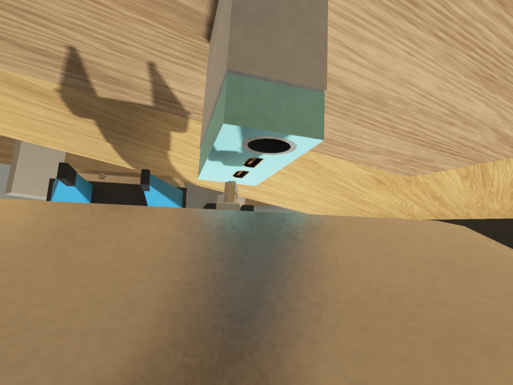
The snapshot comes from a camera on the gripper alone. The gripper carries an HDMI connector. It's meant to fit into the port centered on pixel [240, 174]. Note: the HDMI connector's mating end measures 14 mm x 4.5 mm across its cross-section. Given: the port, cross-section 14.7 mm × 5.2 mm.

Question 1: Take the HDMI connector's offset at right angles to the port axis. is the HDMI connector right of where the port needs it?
no

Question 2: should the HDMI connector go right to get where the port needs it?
yes

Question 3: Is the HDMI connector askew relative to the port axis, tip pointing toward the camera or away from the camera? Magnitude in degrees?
Away, 2°

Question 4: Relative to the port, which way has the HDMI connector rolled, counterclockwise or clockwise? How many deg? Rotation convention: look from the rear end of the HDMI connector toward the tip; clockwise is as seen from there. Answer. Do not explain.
Counterclockwise, 17°

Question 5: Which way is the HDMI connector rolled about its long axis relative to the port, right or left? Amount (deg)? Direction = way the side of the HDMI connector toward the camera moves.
Left, 17°

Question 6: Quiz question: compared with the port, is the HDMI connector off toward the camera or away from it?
Toward it
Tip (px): (231, 185)
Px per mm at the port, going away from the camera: 0.5
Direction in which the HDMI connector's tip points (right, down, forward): [0.06, -0.97, 0.22]
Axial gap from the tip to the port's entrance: 10.2 mm
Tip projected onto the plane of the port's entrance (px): (233, 161)
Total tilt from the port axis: 2°
